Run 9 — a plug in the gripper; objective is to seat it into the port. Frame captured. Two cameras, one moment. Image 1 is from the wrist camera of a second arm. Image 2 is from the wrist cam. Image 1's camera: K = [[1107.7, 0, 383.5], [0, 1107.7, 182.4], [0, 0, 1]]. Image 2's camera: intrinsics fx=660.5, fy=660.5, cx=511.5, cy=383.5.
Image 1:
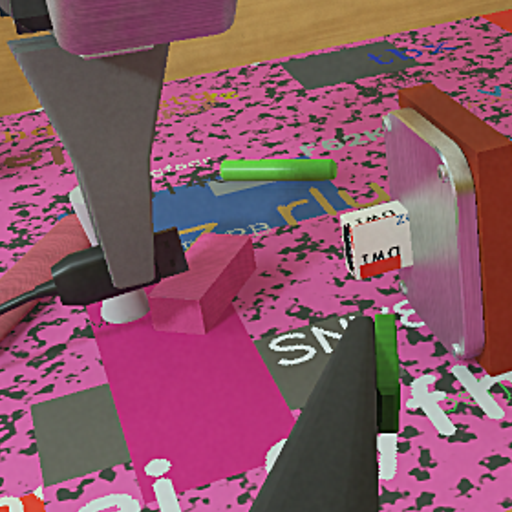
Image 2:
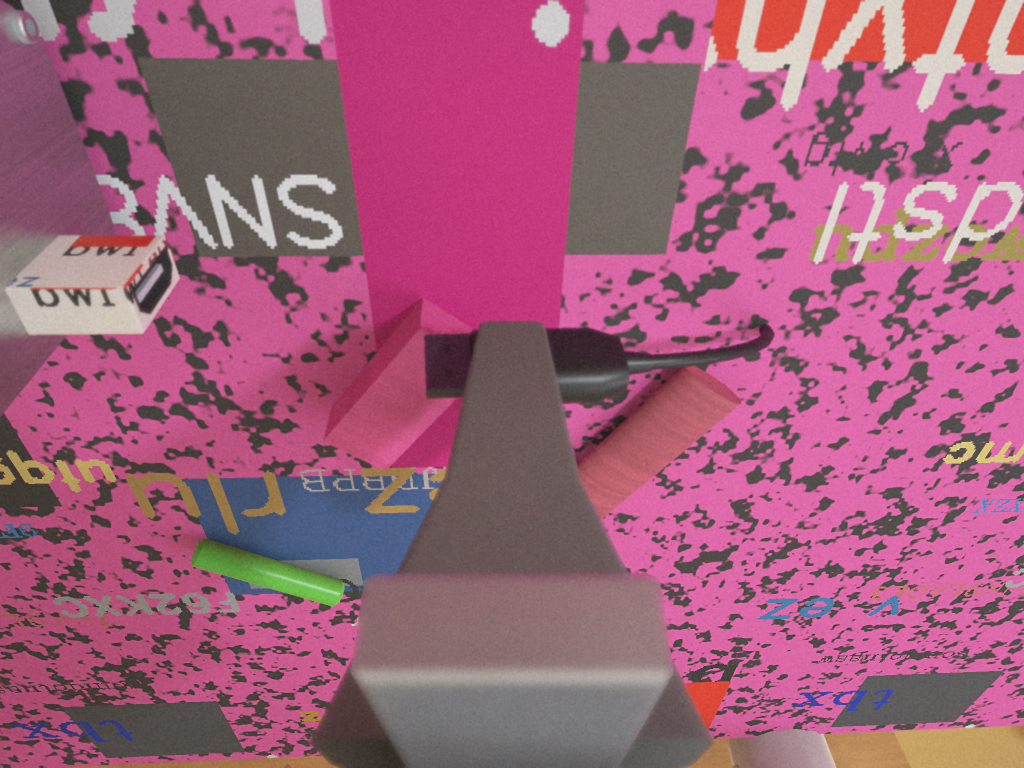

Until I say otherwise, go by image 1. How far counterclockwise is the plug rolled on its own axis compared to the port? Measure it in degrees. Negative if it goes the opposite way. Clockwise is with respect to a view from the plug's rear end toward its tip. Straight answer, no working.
+10
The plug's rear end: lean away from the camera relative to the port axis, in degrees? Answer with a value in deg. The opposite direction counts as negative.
+4
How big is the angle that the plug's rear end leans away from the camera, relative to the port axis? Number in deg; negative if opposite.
+4
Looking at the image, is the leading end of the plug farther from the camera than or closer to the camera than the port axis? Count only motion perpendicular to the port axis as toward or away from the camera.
Farther
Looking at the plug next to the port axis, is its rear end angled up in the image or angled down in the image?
Down
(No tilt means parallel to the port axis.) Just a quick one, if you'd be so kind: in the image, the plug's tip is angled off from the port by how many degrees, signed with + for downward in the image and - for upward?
-3°
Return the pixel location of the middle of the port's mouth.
[348, 247]
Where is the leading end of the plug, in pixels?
[182, 247]
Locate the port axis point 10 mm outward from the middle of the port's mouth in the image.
[317, 256]
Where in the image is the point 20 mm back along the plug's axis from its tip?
[117, 267]
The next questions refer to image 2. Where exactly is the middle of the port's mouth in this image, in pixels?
[155, 282]
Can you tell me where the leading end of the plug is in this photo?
[425, 368]
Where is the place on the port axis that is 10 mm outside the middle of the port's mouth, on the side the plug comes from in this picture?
[212, 282]
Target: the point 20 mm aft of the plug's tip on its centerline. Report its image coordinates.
[528, 366]
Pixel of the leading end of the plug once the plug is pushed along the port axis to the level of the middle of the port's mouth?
[168, 371]
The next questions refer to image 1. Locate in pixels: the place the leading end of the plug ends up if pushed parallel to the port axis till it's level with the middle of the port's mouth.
[329, 209]
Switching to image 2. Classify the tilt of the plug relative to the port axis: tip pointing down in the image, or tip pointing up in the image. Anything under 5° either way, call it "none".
none
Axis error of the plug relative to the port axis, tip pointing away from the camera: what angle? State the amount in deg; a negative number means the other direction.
-5
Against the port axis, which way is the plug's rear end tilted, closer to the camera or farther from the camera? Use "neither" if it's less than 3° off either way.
Farther
